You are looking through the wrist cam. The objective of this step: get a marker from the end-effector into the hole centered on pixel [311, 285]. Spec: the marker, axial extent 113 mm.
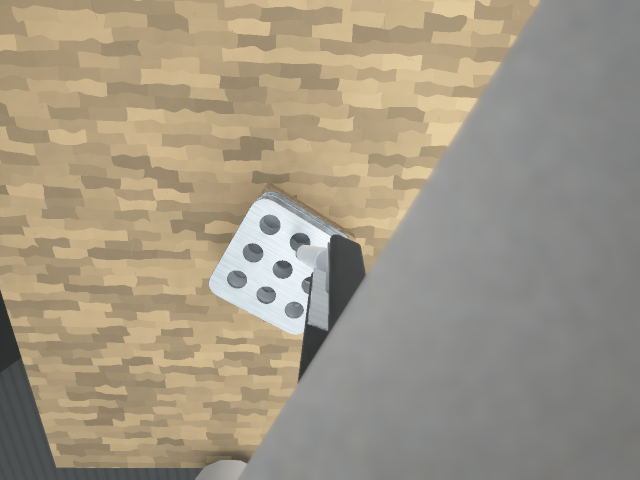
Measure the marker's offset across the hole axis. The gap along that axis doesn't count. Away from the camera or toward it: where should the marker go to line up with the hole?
Away from it
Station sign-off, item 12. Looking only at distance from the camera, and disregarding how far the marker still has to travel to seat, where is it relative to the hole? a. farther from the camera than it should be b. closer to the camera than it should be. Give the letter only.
b
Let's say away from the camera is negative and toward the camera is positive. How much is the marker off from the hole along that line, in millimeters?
+27.7 mm
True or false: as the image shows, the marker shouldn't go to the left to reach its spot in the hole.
True
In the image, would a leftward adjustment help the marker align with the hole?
No
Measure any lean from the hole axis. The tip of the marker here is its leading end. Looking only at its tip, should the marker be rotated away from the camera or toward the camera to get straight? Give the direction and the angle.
Toward the camera, 18.1°
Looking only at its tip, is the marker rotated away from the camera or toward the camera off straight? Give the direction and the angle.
Away from the camera, 18.1°
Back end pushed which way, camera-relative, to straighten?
Away from the camera.
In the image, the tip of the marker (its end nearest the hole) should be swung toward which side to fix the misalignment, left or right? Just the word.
right
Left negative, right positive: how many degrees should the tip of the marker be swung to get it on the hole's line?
7.4°
